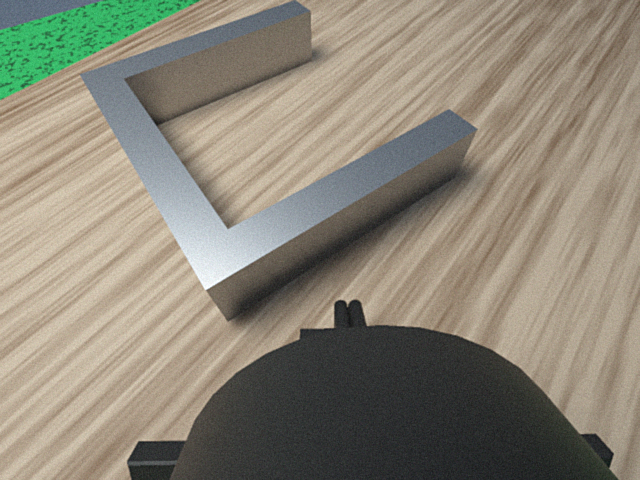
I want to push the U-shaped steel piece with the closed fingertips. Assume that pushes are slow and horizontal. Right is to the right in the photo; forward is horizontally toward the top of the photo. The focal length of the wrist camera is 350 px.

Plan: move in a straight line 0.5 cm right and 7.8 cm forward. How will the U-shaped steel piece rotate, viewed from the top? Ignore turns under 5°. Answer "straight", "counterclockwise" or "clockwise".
counterclockwise

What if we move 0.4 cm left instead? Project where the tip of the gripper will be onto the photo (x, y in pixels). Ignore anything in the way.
[335, 323]
